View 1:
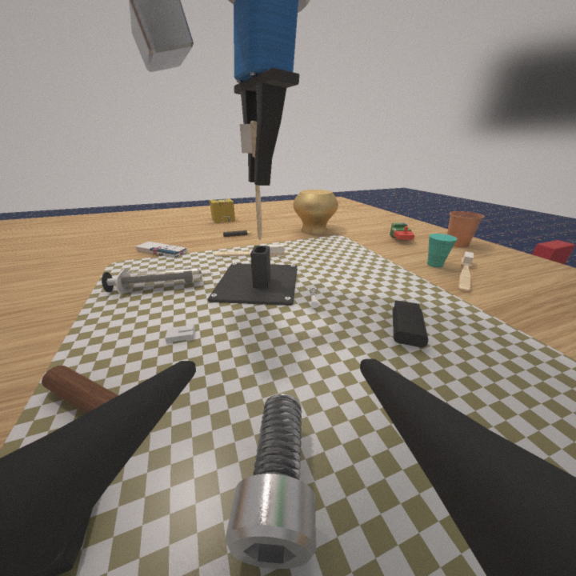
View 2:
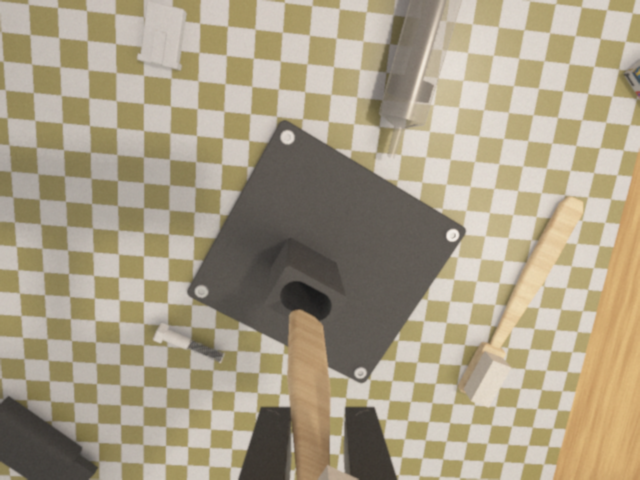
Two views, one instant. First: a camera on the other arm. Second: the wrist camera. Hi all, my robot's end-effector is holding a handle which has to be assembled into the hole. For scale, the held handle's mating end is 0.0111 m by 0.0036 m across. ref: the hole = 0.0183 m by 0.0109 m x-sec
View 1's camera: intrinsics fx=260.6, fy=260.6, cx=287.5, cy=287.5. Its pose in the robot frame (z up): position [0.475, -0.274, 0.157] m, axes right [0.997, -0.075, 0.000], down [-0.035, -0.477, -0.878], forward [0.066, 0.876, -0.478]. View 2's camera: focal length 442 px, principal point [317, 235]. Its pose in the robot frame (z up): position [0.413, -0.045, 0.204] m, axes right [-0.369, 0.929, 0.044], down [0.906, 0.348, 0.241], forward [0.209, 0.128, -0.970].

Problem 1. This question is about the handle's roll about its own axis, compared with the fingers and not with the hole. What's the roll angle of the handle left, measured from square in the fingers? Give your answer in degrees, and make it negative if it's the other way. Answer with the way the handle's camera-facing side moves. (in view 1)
30
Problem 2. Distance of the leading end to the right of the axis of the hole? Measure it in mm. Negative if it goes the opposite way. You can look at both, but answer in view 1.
0.5
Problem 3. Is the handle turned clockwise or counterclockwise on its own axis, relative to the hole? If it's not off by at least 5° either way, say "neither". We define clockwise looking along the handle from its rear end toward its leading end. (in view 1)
neither
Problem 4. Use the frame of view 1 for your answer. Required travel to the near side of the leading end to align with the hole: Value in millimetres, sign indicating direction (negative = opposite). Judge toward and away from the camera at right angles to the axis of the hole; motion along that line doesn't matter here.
-0.1
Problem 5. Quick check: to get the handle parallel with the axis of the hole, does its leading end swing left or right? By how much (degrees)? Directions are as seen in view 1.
0°
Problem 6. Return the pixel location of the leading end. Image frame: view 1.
[260, 239]
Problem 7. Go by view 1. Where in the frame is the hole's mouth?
[260, 249]
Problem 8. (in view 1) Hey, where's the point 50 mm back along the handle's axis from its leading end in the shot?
[257, 185]
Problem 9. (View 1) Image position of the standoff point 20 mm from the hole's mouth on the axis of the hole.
[259, 230]
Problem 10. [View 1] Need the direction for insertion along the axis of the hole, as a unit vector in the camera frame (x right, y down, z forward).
[0.00, 0.88, 0.48]
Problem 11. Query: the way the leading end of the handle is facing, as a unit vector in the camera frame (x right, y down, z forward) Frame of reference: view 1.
[0.00, 0.88, 0.48]
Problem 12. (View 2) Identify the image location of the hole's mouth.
[306, 301]
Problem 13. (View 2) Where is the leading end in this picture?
[306, 316]
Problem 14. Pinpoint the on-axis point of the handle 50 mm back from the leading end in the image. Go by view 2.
[310, 419]
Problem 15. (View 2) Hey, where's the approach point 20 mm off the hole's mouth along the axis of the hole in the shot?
[307, 327]
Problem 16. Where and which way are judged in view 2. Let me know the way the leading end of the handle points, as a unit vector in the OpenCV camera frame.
[-0.04, -0.24, 0.97]
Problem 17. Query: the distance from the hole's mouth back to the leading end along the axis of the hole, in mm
11.1 mm
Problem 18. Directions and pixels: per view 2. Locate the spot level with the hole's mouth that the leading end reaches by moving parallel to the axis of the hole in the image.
[305, 302]
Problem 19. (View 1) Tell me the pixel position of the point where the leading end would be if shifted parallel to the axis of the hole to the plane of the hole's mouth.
[260, 249]
